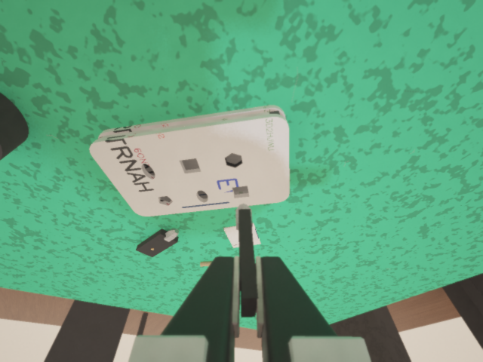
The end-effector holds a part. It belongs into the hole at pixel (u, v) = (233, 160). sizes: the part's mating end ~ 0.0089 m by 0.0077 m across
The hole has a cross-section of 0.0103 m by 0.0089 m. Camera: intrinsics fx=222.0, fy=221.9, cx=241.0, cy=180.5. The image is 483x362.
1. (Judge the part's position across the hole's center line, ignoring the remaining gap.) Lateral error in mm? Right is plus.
5.0 mm

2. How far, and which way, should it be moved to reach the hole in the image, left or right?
5.0 mm left

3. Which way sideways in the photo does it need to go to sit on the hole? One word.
left

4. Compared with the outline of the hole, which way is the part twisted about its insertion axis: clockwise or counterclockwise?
It's twisted clockwise.

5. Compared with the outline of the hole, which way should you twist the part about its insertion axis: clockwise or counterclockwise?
Twist it counterclockwise.

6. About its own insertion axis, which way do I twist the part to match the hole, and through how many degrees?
Counterclockwise, through 9 degrees.

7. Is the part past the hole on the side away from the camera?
Yes

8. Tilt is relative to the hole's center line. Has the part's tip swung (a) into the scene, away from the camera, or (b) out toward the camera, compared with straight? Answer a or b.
a

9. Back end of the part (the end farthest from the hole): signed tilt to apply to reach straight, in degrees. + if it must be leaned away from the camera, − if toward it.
2°
